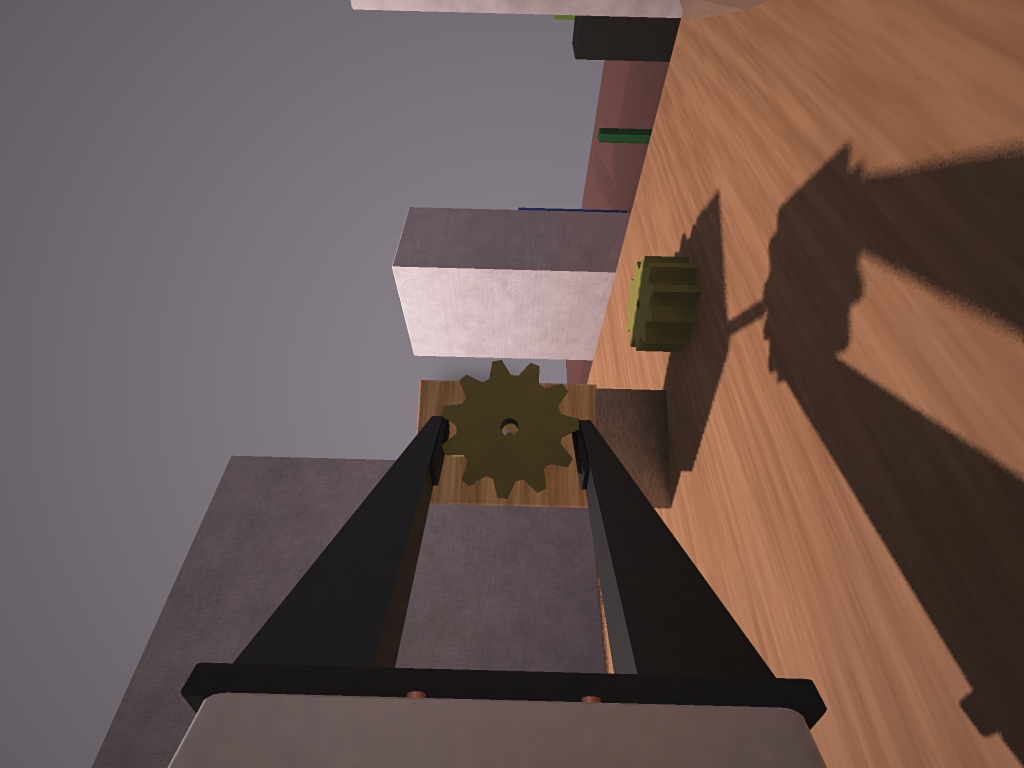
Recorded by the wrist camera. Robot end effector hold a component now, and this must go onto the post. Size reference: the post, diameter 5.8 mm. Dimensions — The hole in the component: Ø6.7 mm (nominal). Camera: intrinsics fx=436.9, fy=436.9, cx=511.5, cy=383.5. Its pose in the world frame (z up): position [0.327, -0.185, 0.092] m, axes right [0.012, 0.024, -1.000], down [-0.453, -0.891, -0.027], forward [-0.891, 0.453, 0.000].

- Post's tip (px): (509, 436)
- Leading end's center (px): (509, 432)
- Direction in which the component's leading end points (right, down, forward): [0.00, 0.19, 0.98]
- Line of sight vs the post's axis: 4 degrees
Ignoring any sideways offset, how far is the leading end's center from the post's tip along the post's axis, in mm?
Can't tell exactly from nearly end-on: roughly 0 to 13 mm. A side view would settle it.
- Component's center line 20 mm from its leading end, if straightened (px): (509, 428)
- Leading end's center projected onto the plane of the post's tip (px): (509, 433)
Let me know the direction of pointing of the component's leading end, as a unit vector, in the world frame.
[-0.96, 0.28, 0.00]
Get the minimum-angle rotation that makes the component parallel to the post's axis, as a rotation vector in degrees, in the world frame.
[0, 0, 0]
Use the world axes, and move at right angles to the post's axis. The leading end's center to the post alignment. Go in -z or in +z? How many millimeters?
+z, 0.2 mm
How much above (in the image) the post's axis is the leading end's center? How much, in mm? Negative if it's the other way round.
+1.1
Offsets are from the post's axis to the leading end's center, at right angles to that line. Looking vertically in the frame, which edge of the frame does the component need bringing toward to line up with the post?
The bottom edge
